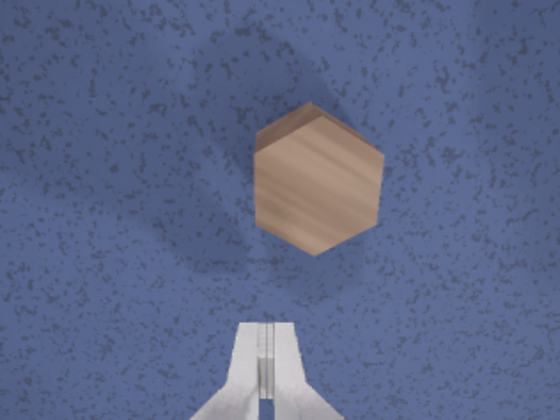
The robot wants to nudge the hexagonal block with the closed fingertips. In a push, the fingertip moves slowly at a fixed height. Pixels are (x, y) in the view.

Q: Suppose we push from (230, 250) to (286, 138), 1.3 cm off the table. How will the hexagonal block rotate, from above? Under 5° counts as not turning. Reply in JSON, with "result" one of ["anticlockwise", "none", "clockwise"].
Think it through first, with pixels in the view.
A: In the view, it goes mostly up.
The center of mass is at (311, 174).
The push's line passes left of the center of mass.
Pushing up, left of the center of mass, turns it clockwise.
Answer: {"result": "clockwise"}
